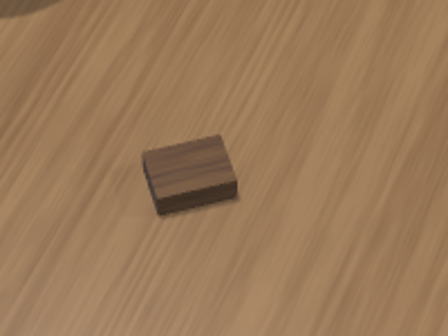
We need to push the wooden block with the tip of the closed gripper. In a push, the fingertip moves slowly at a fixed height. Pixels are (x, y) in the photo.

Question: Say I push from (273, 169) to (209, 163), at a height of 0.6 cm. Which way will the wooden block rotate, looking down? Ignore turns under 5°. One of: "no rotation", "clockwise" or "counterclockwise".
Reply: counterclockwise

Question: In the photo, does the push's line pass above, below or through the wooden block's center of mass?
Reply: Above it

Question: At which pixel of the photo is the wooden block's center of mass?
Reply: (189, 174)

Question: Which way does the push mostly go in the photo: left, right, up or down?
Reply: left
